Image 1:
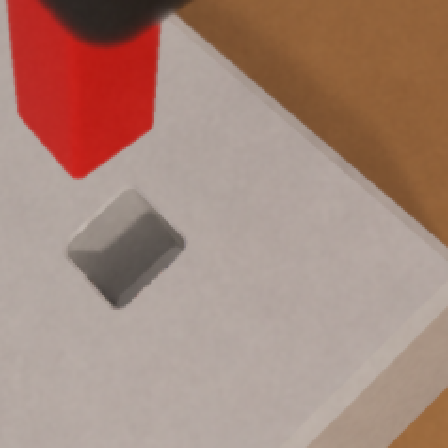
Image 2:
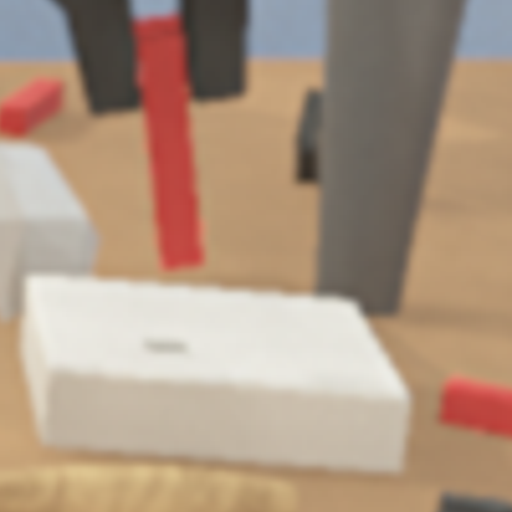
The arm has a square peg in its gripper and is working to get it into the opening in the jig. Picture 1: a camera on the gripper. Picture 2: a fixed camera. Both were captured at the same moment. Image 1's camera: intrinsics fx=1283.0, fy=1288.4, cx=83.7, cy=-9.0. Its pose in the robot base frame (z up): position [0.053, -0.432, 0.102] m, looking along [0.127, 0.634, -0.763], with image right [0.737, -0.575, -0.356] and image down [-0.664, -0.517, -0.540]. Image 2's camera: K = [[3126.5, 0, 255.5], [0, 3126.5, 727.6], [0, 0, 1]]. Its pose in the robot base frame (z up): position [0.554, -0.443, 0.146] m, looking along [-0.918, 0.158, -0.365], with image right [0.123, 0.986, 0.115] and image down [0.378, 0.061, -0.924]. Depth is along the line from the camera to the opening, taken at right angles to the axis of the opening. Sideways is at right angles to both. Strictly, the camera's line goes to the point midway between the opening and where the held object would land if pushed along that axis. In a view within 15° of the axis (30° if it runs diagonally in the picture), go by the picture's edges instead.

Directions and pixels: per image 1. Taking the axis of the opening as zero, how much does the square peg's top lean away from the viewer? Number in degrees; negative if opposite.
-12.1
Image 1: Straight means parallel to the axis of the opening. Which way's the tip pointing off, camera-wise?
Away from the camera.
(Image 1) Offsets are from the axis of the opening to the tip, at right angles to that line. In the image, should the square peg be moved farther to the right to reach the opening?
No
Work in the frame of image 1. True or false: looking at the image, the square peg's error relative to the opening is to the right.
True
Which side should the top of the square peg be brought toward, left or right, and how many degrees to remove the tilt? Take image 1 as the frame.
Left, 16.5°
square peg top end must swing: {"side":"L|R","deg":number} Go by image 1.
{"side":"L","deg":16.5}
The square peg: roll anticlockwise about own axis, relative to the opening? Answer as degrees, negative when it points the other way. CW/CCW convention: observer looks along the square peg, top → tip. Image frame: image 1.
0.0
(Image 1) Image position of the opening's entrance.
(123, 245)
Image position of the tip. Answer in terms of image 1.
(85, 118)
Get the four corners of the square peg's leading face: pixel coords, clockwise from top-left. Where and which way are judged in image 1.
(12, 111), (94, 56), (158, 126), (76, 185)
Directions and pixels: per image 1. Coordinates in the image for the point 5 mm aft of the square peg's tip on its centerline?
(84, 81)
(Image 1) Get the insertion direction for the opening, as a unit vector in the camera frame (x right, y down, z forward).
[0.36, 0.54, 0.76]
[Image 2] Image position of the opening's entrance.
(168, 346)
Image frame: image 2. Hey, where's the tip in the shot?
(181, 259)
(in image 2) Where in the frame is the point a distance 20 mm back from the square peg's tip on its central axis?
(170, 149)
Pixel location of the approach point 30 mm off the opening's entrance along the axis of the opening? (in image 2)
(187, 167)
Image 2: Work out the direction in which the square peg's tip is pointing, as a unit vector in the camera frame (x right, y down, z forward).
[0.08, 0.78, 0.62]
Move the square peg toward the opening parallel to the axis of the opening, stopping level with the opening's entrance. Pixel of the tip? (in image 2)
(171, 352)
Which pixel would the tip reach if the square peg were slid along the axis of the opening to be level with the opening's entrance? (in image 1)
(156, 212)
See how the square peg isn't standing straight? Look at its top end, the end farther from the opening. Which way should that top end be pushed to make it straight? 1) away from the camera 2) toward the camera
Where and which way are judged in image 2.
1
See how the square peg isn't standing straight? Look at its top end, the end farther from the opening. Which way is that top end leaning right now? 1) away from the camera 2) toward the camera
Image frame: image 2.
2
